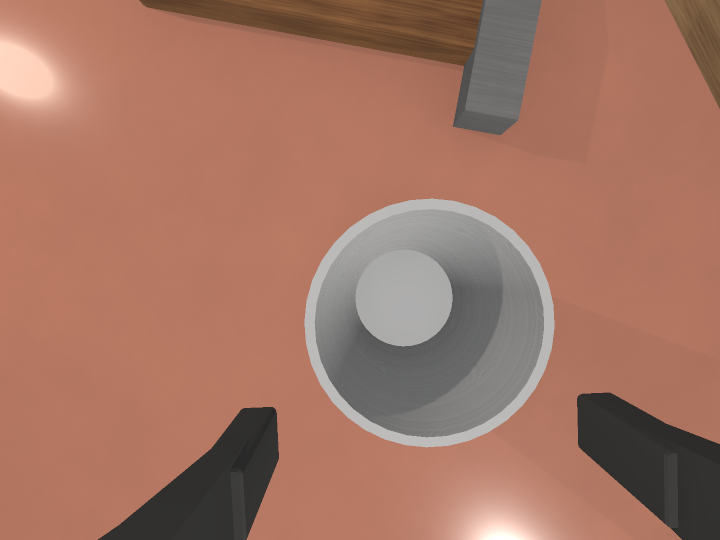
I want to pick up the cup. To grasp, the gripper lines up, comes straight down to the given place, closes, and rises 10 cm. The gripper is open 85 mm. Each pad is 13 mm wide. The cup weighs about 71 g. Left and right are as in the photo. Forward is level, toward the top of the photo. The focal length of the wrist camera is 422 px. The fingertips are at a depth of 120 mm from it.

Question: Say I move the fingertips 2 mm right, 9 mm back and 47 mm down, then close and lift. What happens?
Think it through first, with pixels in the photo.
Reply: Open fingertips: [305, 406] and [519, 397]
Their height above the table: 66 mm
Way in: clear.
The fingers overlap it by 23 mm from their tips.
They meet a corner or a slope.
That's too steep for friction to hold.
Answer: It slips out as the fingers close.
